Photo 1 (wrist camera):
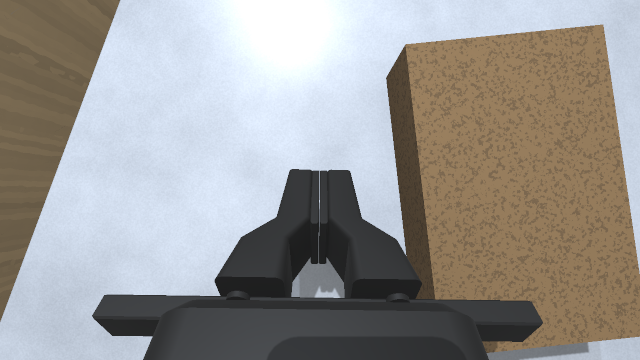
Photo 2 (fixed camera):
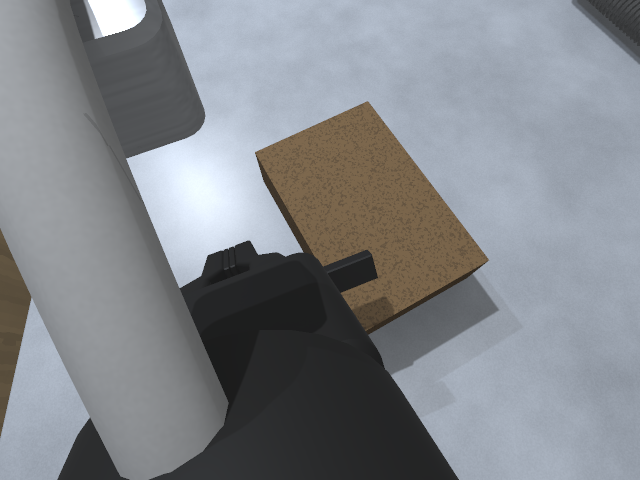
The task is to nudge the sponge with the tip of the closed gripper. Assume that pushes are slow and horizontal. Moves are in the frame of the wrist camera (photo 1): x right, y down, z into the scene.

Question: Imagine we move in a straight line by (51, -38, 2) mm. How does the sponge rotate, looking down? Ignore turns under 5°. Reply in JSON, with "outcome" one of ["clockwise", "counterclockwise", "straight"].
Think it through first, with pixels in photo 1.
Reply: The push goes from (319, 192) to (455, 89).
In photo 1, it goes mostly right.
The center of mass is at (498, 187).
The push's line passes above the center of mass.
Pushing right, above the center of mass, turns it clockwise.
Answer: {"outcome": "clockwise"}

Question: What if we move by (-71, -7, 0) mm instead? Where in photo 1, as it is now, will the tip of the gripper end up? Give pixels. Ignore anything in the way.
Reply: (127, 174)
